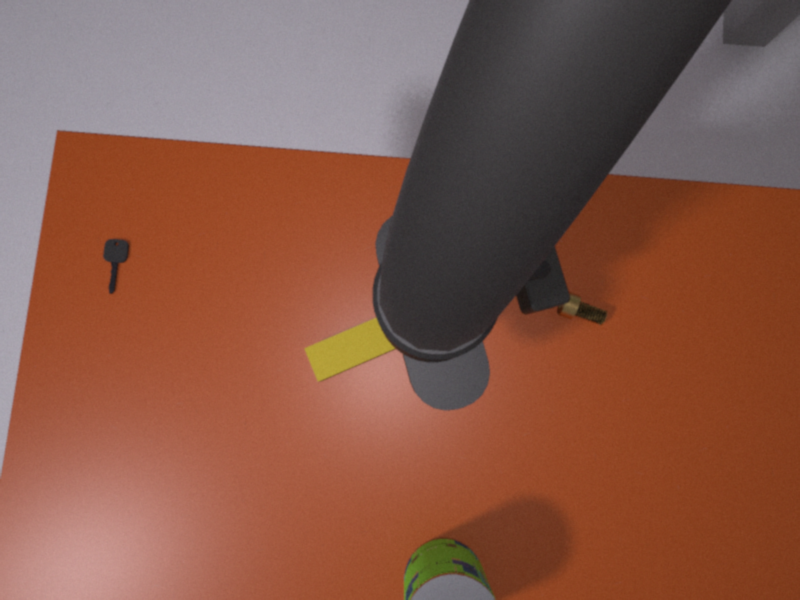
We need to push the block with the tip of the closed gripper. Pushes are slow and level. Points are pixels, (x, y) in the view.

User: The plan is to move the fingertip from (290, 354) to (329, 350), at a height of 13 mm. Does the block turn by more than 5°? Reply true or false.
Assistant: false
